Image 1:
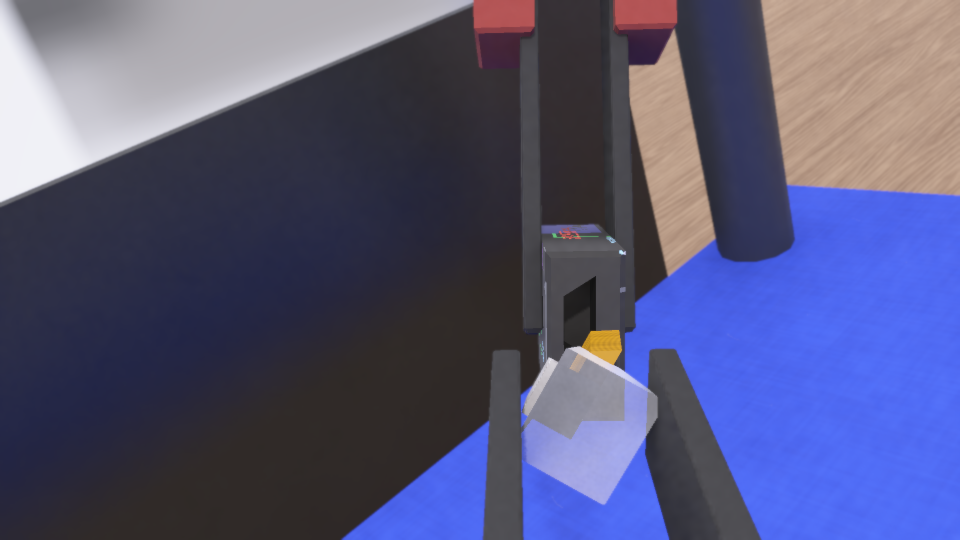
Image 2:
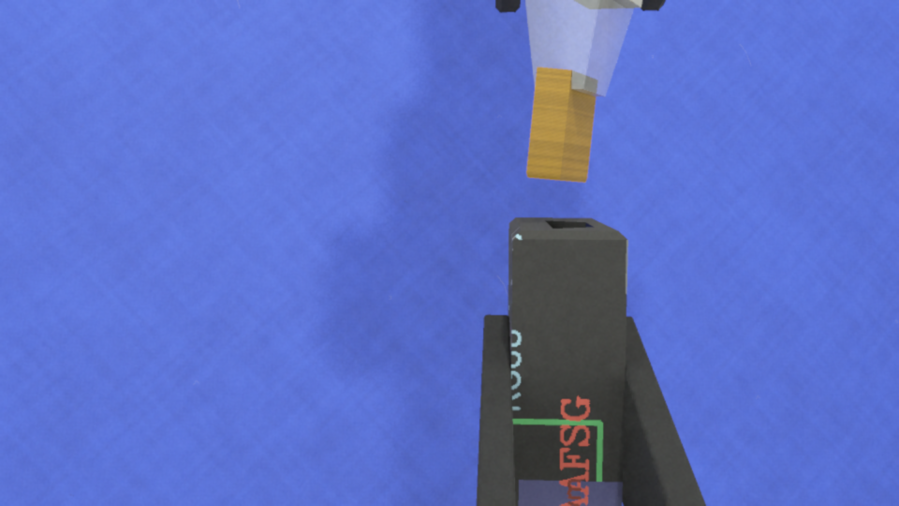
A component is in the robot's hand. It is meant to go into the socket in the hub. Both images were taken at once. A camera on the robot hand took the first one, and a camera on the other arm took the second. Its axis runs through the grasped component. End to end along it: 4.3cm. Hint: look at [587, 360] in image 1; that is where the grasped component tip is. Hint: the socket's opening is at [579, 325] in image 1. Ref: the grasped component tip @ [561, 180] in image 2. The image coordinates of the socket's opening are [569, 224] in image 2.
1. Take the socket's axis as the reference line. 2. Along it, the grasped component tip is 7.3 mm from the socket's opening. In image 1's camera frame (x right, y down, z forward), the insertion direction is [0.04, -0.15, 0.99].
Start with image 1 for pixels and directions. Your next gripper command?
Tilt the component's rear end 5° right, pivoting on its tip. Turn it 29° counterclockwise, as seen from its rear end. Shift the component 1.1 mm left and 5.8 mm up in the image. Then guide it straight in.

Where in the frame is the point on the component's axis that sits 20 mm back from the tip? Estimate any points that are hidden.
[586, 387]

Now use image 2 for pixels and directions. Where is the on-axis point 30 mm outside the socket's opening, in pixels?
[572, 43]

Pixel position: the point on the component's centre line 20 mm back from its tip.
[573, 64]

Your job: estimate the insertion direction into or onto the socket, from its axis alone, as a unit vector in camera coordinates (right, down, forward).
[0.00, 1.00, 0.10]

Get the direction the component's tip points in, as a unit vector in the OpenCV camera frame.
[-0.09, 0.99, 0.11]

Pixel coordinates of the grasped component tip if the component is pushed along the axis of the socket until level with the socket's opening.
[560, 222]

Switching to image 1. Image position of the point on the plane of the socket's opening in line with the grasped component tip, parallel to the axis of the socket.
[584, 351]

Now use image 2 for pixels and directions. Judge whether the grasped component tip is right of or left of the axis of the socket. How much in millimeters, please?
1.5 mm left

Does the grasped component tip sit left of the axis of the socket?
Yes
